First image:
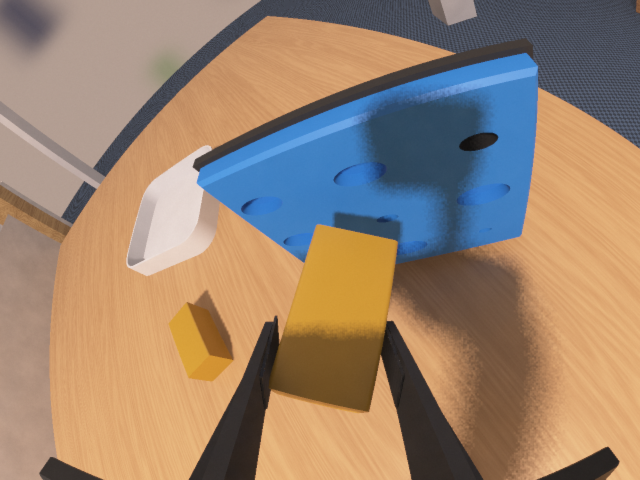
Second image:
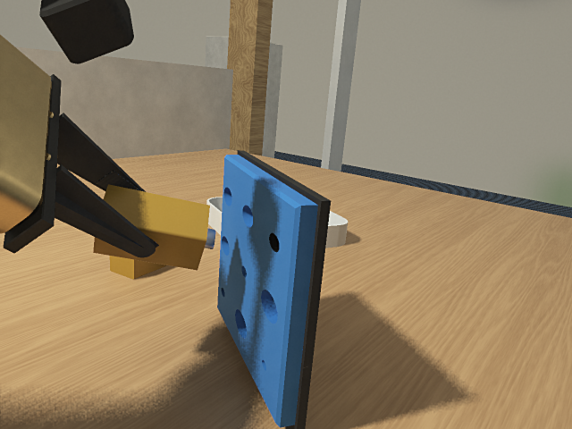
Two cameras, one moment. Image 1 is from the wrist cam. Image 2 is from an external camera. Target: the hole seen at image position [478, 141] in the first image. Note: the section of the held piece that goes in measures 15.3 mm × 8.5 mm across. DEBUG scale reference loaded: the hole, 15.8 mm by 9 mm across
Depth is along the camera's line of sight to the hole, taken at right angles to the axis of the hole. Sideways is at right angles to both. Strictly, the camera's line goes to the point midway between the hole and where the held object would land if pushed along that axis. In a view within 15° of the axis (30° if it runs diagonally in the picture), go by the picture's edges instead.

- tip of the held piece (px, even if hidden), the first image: [356, 238]
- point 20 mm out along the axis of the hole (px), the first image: [495, 185]
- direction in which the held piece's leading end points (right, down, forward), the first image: [0.24, -0.82, 0.53]
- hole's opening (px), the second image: [274, 242]
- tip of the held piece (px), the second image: [214, 239]
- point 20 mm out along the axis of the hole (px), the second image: [236, 244]
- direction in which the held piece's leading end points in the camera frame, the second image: [0.95, 0.20, 0.25]
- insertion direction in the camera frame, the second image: [0.93, -0.02, 0.37]
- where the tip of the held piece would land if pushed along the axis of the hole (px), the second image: [241, 238]
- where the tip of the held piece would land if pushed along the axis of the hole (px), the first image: [354, 203]

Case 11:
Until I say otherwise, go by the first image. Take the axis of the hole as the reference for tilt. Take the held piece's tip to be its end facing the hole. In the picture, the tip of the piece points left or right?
right

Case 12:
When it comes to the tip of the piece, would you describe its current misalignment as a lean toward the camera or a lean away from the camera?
Away

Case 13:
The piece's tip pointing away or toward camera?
away

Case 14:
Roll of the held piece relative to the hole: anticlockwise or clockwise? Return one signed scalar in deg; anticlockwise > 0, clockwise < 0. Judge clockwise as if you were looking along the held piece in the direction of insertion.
-27.7

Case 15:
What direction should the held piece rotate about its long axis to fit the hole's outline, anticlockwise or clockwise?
anticlockwise

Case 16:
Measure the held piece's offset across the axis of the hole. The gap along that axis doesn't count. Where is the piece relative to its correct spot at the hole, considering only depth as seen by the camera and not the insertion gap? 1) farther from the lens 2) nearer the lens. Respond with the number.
1

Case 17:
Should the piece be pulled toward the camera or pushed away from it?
pulled

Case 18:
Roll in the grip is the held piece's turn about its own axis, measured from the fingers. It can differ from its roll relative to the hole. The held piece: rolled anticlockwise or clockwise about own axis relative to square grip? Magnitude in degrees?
0.6° clockwise
